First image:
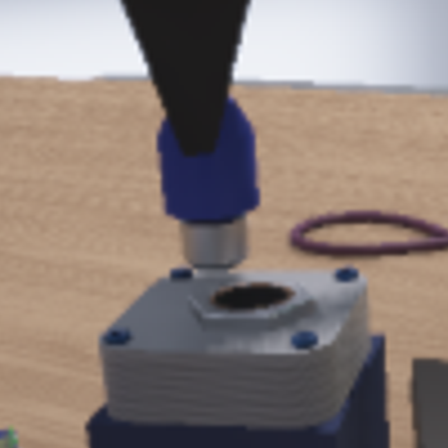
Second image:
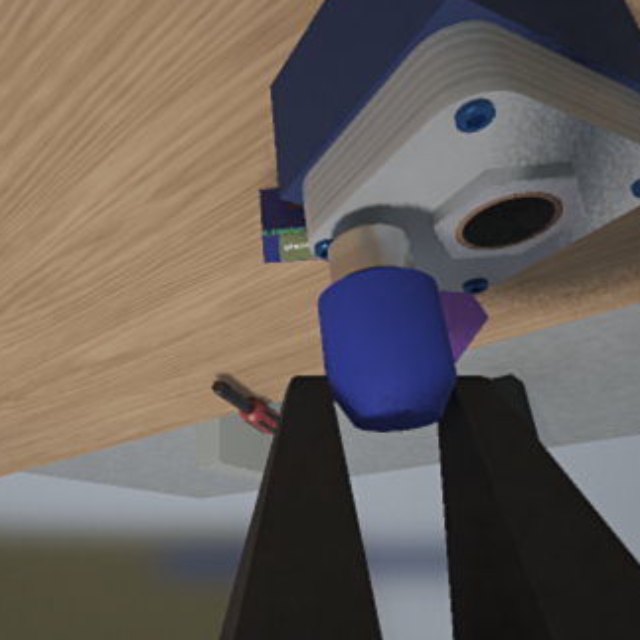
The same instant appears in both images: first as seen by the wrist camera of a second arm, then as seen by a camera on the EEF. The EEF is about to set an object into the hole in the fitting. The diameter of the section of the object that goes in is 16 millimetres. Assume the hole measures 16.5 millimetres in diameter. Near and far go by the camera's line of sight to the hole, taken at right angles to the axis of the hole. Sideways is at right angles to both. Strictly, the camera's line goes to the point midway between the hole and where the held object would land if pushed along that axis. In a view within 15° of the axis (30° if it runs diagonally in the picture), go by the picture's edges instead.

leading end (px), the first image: [217, 264]
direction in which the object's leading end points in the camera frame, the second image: [0.00, -0.90, 0.43]
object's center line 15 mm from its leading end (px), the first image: [211, 203]
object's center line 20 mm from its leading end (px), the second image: [380, 325]
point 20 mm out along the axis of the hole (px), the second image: [534, 313]

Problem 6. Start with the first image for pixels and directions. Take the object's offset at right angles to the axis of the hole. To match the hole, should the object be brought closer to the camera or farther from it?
Closer

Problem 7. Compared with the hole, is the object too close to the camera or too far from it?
Too far
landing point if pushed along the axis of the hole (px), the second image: [365, 237]
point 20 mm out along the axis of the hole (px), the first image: [244, 207]

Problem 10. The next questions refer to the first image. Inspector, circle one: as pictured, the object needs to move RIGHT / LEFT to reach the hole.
Right
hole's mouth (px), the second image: [507, 223]
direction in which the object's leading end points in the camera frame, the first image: [0.08, 0.93, 0.35]
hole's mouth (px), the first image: [251, 296]
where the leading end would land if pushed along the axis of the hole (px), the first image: [217, 265]
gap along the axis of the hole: 0 mm
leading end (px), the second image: [365, 238]
